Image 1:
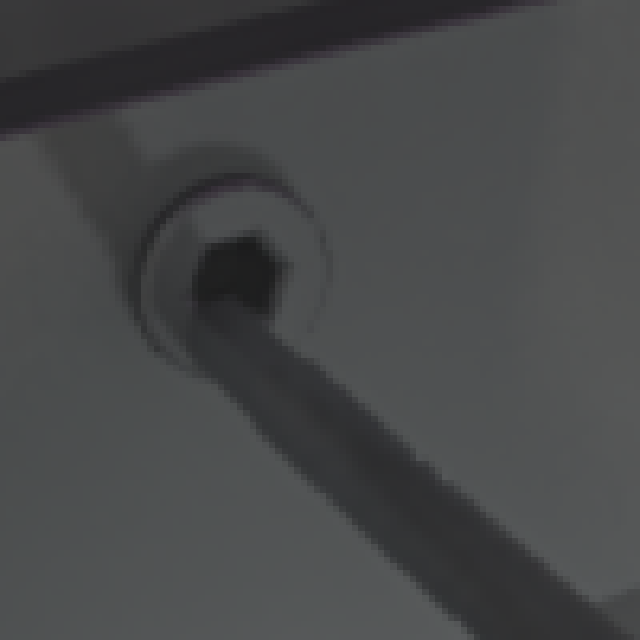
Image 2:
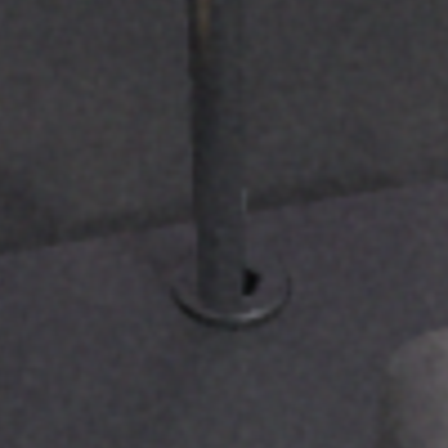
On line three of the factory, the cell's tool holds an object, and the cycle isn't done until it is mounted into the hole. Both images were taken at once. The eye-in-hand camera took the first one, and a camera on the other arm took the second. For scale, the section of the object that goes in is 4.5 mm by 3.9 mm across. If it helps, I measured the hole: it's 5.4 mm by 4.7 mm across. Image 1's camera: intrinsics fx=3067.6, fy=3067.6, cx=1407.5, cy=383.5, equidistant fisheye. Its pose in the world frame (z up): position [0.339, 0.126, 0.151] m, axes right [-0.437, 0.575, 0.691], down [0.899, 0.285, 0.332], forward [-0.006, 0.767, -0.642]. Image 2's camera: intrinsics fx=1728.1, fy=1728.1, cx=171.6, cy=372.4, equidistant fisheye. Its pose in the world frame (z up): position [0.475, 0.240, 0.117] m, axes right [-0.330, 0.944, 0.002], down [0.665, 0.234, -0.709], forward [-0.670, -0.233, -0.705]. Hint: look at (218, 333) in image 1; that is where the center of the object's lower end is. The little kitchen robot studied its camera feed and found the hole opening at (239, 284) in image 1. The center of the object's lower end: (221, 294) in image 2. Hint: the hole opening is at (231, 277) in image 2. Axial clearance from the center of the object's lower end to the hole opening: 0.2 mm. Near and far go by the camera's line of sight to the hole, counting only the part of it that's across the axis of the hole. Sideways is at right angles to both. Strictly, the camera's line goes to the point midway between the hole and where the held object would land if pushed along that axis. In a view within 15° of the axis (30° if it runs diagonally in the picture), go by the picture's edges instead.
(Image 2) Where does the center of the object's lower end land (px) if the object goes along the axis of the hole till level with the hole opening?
(221, 296)
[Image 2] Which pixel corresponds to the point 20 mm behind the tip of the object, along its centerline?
(217, 120)
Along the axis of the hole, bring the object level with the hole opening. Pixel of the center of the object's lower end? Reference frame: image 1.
(216, 332)
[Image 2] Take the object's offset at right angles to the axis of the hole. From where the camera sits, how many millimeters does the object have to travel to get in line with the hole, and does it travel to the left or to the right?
1 mm, to the right
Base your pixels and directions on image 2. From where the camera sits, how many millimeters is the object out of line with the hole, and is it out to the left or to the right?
1 mm, to the left
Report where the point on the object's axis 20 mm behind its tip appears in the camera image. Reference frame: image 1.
(369, 474)
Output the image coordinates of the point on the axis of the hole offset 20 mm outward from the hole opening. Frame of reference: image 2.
(237, 102)
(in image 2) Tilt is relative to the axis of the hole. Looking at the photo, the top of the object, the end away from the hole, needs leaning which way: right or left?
right
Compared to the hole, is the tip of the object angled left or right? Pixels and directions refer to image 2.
Right.
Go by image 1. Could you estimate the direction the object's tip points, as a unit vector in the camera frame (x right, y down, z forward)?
[-0.66, -0.34, 0.67]
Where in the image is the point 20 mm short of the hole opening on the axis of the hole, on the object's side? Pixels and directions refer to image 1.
(407, 414)
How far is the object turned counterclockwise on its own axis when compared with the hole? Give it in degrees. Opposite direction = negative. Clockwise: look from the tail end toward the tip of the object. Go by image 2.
+6
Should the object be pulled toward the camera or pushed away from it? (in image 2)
pushed
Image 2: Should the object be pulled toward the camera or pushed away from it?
pushed
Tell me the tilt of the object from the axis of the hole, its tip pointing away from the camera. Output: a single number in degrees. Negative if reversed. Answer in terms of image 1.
+1
